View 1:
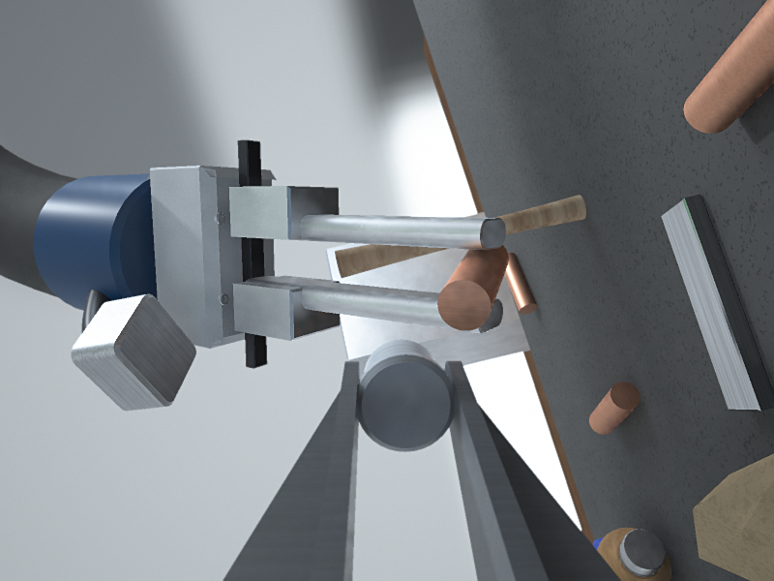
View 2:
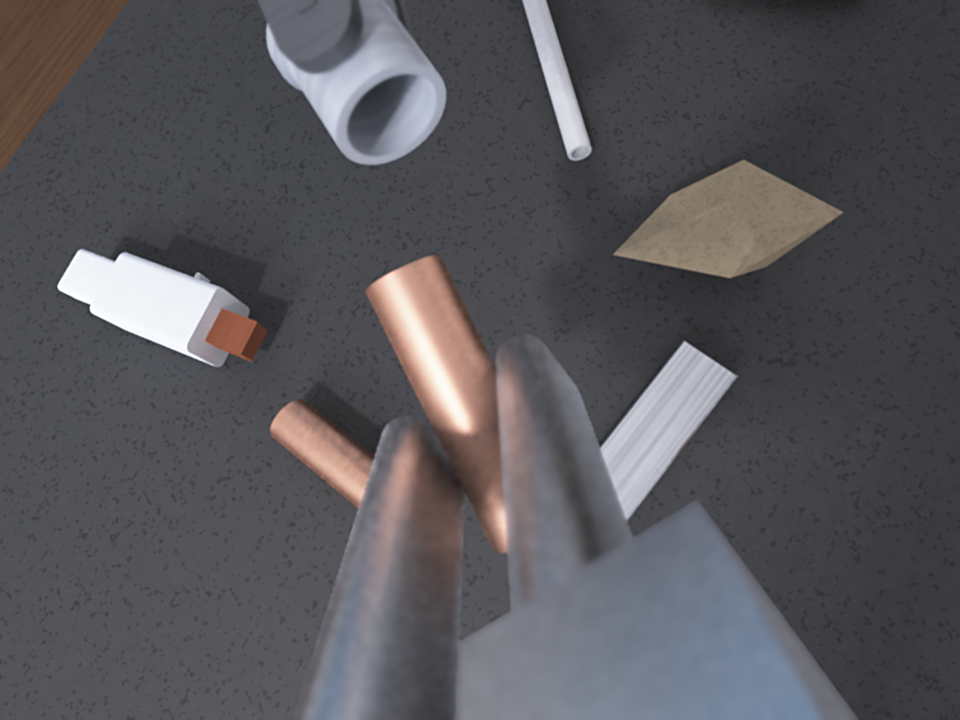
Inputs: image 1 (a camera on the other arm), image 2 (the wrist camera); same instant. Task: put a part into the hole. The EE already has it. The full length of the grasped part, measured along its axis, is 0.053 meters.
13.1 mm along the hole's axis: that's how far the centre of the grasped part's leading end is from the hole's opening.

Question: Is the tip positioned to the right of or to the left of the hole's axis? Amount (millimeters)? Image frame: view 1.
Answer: right, 18.4 mm
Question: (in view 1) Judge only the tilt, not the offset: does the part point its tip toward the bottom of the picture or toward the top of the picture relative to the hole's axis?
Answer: down
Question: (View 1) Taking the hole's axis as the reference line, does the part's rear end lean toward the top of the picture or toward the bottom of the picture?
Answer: up
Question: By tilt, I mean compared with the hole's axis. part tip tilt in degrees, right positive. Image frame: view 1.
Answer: -18
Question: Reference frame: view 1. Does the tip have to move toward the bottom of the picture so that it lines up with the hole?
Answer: yes
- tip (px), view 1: (463, 305)
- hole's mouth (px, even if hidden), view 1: (401, 376)
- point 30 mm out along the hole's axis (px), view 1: (396, 349)
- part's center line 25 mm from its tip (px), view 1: (476, 280)
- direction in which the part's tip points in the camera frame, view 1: [-0.29, 0.30, -0.91]
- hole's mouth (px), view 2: (392, 117)
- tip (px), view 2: (403, 273)
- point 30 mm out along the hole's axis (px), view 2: (489, 257)
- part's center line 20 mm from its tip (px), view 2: (451, 370)
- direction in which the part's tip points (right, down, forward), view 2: [-0.44, -0.90, -0.02]
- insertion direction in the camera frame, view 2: [-0.51, -0.80, 0.32]
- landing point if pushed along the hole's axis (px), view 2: (370, 221)
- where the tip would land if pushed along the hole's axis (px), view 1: (471, 313)
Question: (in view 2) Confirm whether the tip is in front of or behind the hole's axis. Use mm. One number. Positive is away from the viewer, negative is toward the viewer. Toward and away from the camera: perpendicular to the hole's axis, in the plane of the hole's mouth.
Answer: 21.0
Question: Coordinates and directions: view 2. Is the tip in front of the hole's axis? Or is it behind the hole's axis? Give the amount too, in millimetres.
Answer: behind, 21.0 mm
